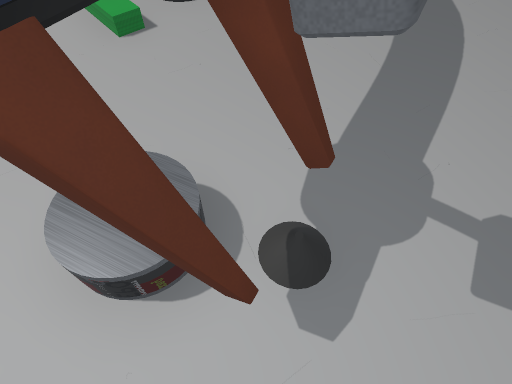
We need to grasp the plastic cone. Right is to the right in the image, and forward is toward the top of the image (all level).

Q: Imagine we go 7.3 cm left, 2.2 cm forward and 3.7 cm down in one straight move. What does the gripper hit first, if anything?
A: The can
